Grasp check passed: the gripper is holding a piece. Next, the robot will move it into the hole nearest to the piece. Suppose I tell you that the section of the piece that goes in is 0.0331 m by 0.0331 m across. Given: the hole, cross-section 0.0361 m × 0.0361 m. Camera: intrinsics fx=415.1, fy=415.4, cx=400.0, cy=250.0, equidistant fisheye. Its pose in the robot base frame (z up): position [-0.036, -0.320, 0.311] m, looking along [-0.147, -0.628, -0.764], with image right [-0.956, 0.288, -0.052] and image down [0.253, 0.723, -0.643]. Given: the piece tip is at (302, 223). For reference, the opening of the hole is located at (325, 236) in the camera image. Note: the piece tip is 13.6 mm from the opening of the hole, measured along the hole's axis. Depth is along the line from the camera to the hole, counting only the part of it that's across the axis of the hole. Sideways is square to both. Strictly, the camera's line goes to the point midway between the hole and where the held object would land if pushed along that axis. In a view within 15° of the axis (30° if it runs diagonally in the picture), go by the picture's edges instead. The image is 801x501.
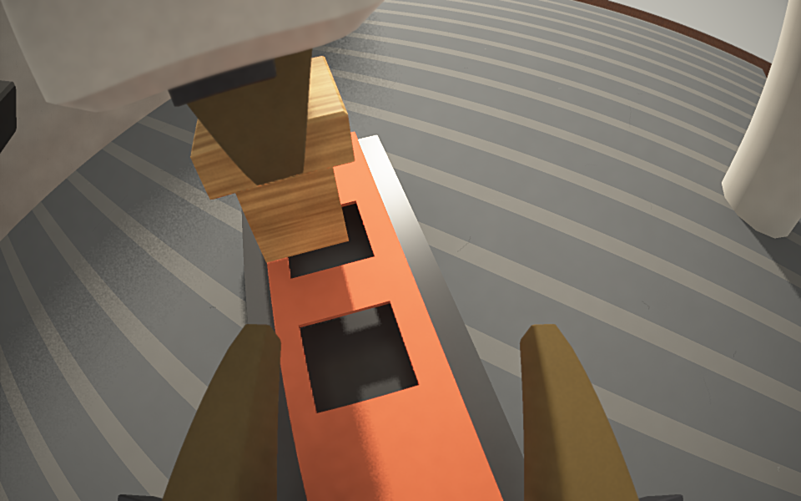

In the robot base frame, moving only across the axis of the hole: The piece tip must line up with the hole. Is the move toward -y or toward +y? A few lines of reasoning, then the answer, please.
Move to the right ≈ 7.8 mm, along [-1.00, -0.06, 0.00]
Move away from the viewer ≈ 2.1 mm, along [0.06, -1.00, 0.00]
y: 7.8 × -0.06 + 2.1 × -1.0 = -2.6 mm
Answer: -y
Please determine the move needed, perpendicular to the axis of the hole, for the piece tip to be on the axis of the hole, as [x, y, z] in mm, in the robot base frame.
[-7.6, -2.6, 0.0]
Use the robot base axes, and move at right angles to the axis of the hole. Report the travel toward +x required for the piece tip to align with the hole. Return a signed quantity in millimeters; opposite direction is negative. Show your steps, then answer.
Move to the right ≈ 7.8 mm, along [-1.00, -0.06, 0.00]
Move away from the viewer ≈ 2.1 mm, along [0.06, -1.00, 0.00]
x: 7.8 × -1.0 + 2.1 × 0.06 = -7.7 mm
Answer: -7.7
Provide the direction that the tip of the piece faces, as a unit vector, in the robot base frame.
[0.00, 0.00, -1.00]
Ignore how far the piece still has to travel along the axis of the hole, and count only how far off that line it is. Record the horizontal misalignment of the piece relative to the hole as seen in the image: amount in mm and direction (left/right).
7.8 mm left
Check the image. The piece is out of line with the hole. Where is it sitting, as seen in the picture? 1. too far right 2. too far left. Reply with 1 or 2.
2
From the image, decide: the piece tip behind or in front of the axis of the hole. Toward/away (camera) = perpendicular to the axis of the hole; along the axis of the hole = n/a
In front
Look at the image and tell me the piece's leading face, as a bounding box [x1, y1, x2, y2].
[263, 190, 346, 261]
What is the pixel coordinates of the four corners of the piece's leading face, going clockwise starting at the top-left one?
(263, 208), (332, 190), (346, 241), (268, 261)
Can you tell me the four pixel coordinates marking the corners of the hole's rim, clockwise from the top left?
(281, 219), (355, 200), (374, 256), (290, 278)
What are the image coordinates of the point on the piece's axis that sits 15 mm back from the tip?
(293, 197)
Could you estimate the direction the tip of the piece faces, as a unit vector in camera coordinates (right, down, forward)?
[0.05, 0.64, 0.76]
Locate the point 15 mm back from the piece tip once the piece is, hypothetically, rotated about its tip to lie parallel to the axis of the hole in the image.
(293, 197)
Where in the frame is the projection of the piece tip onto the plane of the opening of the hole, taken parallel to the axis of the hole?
(309, 245)
